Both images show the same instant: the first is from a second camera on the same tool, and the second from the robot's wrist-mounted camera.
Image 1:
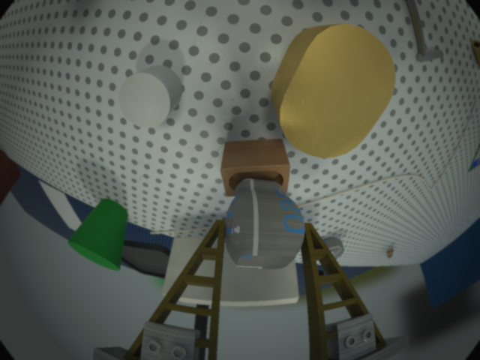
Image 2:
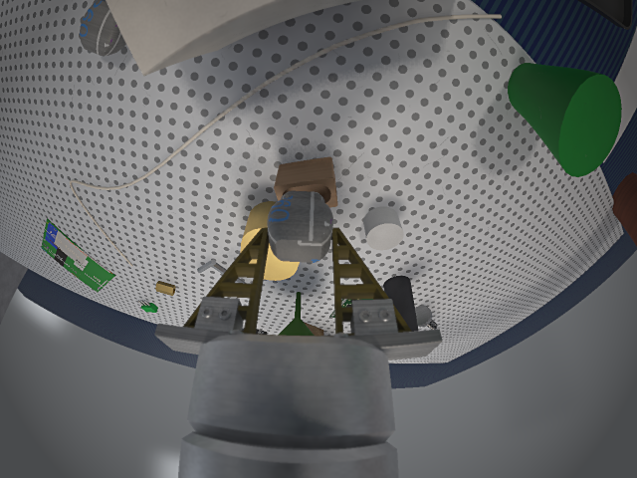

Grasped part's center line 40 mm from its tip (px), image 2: [298, 247]
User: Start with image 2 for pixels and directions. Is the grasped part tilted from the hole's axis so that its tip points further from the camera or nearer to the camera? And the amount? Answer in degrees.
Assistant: 0°
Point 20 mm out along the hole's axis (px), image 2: [305, 217]
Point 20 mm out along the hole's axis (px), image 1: [257, 212]
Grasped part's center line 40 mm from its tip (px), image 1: [264, 257]
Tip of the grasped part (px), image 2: [302, 198]
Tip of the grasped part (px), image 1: [260, 187]
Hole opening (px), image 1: [256, 182]
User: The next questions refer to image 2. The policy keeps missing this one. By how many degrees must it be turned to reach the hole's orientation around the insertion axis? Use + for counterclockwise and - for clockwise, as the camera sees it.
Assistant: 13°
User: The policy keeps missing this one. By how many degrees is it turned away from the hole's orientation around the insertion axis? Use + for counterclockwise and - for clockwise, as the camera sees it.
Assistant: -13°
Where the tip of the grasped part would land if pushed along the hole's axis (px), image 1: [259, 183]
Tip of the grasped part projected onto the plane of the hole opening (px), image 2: [303, 195]
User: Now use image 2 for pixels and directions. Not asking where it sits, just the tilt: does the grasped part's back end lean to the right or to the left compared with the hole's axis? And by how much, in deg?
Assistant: 0°
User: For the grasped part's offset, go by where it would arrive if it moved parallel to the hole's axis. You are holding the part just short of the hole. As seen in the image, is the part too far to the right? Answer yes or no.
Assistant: No
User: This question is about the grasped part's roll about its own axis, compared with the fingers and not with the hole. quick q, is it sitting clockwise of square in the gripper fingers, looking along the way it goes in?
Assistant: yes
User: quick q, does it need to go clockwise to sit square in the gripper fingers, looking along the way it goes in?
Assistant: no
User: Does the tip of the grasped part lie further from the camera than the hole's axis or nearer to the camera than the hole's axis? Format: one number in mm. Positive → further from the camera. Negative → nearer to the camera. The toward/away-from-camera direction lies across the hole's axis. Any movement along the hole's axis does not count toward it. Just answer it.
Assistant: -0.4
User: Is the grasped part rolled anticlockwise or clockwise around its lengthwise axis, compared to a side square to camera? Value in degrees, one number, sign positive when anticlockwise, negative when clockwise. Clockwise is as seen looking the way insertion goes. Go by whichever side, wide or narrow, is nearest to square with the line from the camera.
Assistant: +3
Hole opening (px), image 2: [306, 196]
